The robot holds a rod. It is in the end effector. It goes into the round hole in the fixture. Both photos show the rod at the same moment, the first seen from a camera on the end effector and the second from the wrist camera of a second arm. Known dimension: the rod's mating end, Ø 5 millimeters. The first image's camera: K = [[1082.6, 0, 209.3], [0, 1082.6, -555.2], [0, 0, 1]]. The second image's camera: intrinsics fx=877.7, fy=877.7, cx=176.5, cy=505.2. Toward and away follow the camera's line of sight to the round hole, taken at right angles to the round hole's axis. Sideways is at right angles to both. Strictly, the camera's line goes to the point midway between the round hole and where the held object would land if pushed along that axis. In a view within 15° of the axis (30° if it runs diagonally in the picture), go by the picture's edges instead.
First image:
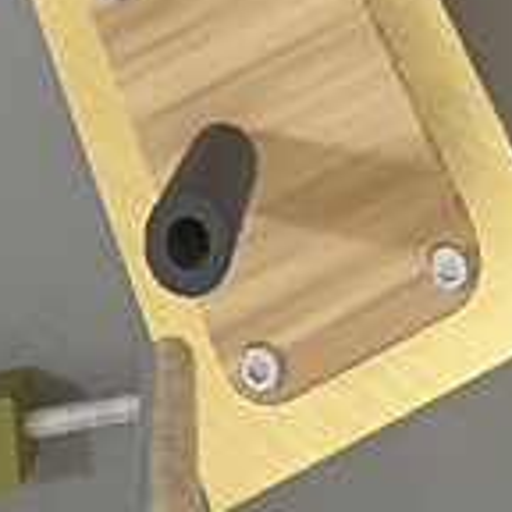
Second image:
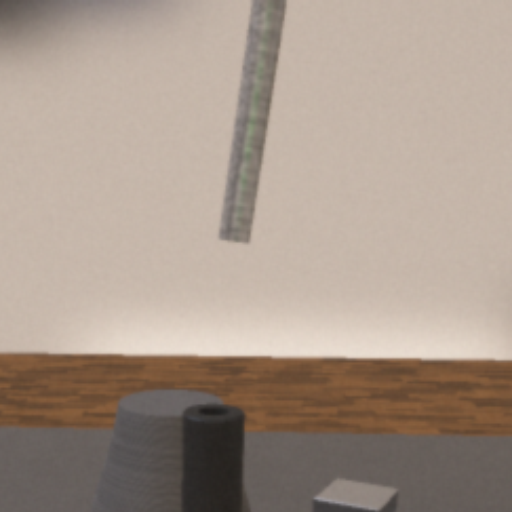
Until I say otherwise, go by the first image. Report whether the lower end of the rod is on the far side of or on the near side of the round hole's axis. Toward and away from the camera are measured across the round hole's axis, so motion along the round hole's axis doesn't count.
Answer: far side
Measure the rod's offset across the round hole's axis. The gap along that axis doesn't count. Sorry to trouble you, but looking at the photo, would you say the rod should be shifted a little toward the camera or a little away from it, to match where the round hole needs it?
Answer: toward
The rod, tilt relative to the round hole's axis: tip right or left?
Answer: left
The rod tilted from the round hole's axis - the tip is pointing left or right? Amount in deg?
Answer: 6.1 deg left
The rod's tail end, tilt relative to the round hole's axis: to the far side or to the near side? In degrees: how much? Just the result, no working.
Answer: 6.1 deg to the near side
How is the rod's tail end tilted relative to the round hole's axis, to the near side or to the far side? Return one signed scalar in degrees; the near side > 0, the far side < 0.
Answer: 6.1
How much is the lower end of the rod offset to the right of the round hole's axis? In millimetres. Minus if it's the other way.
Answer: 3.0
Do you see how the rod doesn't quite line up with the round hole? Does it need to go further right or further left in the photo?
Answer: It needs to go further left.
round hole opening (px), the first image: (187, 243)
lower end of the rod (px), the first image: (170, 369)
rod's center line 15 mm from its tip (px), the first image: (167, 440)
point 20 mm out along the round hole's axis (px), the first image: (159, 309)
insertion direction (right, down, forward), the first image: [0.12, 0.36, 0.93]
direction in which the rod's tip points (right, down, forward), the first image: [-0.02, 0.41, 0.91]
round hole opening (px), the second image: (213, 411)
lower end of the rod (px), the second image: (233, 241)
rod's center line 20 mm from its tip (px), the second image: (254, 103)
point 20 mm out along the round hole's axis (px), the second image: (215, 291)
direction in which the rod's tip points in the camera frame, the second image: [-0.14, 0.95, 0.30]
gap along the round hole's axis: 27.8 mm
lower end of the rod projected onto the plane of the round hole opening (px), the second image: (229, 414)
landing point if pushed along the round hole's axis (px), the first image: (208, 264)
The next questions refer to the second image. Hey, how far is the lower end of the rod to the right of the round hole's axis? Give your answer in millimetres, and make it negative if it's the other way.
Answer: 2.7
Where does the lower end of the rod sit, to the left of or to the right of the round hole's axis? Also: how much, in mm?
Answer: 2.7 mm right
